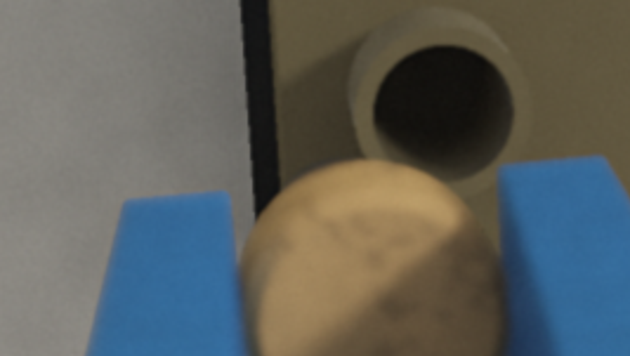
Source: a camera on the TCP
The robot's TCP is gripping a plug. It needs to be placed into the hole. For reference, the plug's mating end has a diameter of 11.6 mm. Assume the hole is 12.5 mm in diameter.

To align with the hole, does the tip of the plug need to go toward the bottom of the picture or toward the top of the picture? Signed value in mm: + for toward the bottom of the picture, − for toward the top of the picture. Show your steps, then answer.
Tip at (341, 225), hole at (443, 114)
Gap along the axis ≈ 38.8 mm
Pushed straight in, it lands at (323, 120)
Its miss has a component of 6.8 px toward the bottom of the picture
Scale that way ≈ 11.16 px/mm
Offset = 6.8 / 11.16 = 0.6 mm
Answer: -0.6

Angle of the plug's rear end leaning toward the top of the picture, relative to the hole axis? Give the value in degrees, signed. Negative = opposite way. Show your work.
Tip at (341, 225)
20 mm back along its center line: (370, 301)
If it were straight, that would be at (355, 303)
The difference has a component of 1.5 px toward the top of the picture
At about 15.6 px/mm, that's 1.5 / 15.6 = 0.1 mm
Its rear end leans asin(0.1 / 20) = 0° that way
Answer: 0

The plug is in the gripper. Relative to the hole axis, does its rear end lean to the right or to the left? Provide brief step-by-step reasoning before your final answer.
Tip at (341, 225)
20 mm back along its center line: (370, 301)
If it were straight, that would be at (355, 303)
The difference has a component of 15.7 px to the right
At about 16.25 px/mm, that's 15.7 / 16.25 = 1.0 mm
Its rear end leans asin(1.0 / 20) = 3° that way, so its tip points to the left
Answer: right
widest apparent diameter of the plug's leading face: 139 px
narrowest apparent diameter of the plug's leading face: 134 px
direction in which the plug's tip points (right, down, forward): [-0.03, -0.24, 0.97]
